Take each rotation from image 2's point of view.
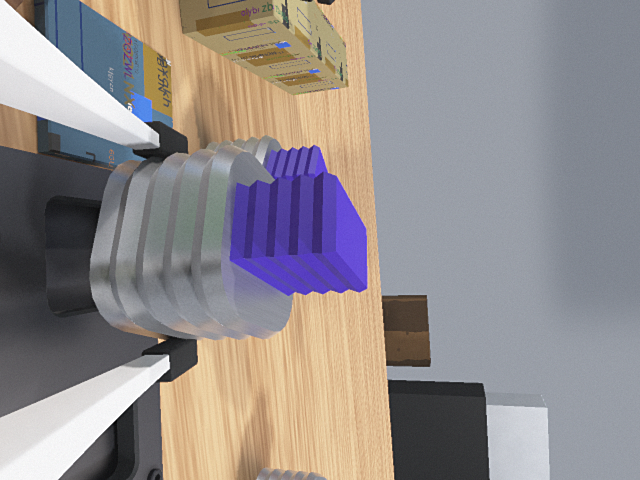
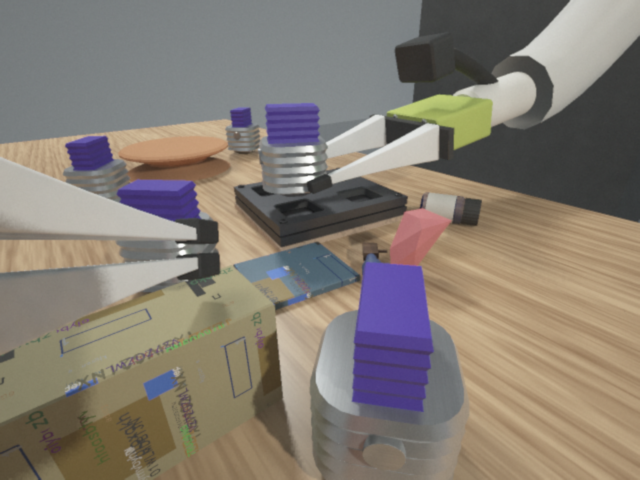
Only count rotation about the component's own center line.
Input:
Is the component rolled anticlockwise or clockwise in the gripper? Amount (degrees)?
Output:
clockwise, 19 degrees
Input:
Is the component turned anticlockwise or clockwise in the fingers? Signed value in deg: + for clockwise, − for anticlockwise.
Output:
19
